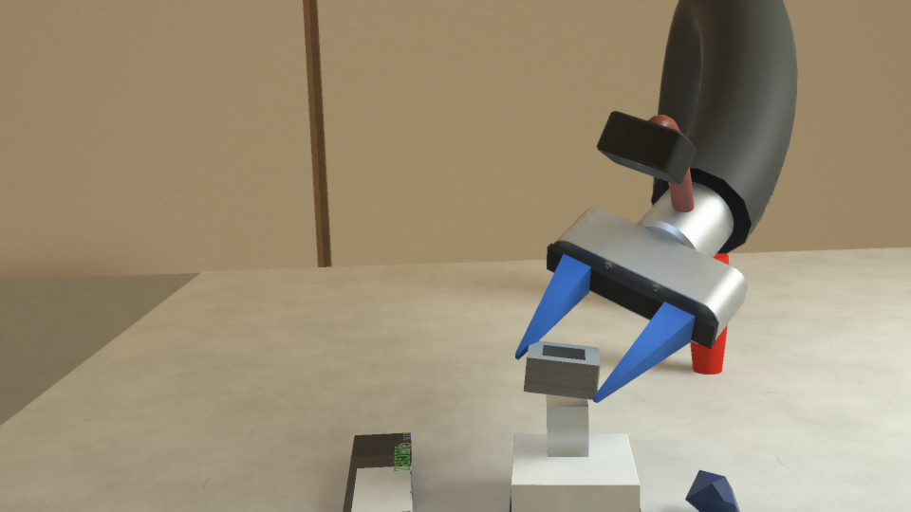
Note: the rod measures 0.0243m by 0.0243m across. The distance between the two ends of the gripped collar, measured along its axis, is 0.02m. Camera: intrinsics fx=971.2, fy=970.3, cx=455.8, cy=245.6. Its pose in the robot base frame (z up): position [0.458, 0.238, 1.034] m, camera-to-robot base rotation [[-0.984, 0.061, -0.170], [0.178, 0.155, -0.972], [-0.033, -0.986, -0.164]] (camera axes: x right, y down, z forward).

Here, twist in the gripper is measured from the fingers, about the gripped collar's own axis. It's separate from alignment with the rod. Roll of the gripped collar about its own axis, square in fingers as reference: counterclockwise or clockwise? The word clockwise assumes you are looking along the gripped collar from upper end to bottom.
counterclockwise

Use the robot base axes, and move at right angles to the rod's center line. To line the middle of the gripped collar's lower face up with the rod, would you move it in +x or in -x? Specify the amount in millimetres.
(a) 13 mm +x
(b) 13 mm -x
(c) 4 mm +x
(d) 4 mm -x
d

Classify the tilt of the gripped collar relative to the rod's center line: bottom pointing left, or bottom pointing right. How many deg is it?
left, 6.7 degrees

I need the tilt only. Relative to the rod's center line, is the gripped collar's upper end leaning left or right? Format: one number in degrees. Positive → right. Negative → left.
6.7

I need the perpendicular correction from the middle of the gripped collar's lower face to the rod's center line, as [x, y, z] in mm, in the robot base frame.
[-4.4, -1.9, 0.0]

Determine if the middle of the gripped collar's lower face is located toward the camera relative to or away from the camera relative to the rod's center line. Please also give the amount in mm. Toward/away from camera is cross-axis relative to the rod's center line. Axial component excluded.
toward, 3 mm

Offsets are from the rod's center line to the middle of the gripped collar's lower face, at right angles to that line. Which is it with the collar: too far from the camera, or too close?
Too close to the camera, 3 mm.

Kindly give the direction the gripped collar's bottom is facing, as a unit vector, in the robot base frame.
[0.12, -0.01, -0.99]

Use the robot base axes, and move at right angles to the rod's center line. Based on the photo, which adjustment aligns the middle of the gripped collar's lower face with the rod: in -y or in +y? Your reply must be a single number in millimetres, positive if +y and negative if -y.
-2
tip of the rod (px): [566, 399]
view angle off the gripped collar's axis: 73.5 degrees
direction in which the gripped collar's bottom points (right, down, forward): [-0.09, 0.98, 0.16]
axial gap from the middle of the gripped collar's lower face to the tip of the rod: 10 mm
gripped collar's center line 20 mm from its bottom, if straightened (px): [559, 352]
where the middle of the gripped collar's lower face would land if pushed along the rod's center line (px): [560, 401]
